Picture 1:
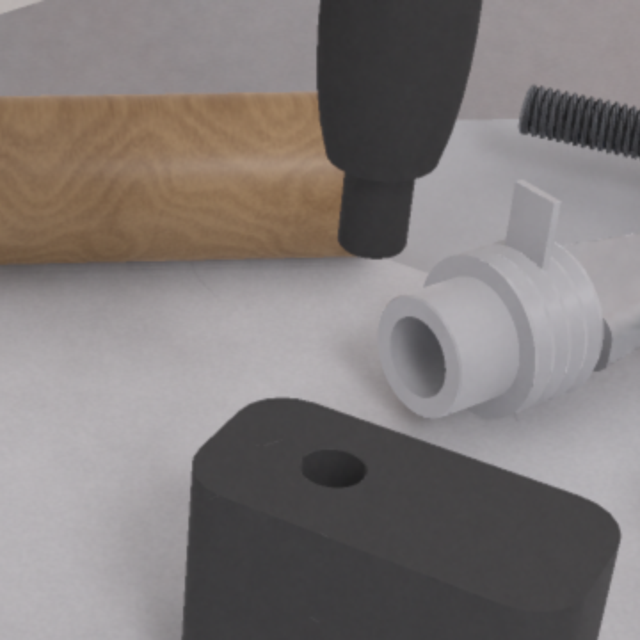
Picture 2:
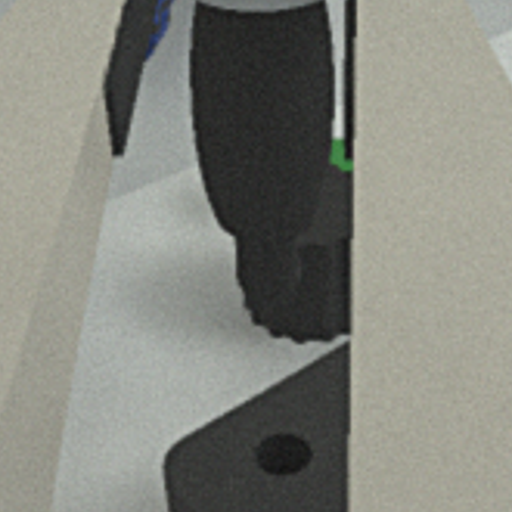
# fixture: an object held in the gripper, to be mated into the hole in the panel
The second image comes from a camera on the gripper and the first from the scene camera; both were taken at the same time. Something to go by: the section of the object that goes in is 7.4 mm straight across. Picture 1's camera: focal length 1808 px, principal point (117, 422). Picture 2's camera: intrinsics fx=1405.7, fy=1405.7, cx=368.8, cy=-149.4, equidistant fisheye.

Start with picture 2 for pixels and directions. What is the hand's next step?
Move the object 0.6 mm right and 1.9 mm closer to the camera. Then slide it straight in.
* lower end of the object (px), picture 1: (371, 242)
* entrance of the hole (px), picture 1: (333, 467)
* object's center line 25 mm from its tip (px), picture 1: (397, 22)
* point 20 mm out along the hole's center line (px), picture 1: (350, 318)
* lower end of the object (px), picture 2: (267, 279)
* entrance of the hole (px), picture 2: (282, 453)
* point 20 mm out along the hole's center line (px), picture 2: (276, 343)
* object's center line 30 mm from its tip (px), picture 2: (262, 67)
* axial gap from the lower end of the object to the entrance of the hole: 28.7 mm
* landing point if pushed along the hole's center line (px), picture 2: (277, 443)
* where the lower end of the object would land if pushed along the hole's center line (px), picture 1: (345, 461)
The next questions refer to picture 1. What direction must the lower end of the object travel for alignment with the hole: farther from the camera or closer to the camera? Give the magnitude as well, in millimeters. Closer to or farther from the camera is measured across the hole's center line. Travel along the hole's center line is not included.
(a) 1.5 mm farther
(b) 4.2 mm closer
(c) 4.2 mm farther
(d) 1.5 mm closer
d
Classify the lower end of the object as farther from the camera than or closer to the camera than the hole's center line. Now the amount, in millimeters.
farther, 1.5 mm
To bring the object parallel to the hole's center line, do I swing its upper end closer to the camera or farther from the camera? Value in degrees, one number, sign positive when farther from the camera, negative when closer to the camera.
+1.1
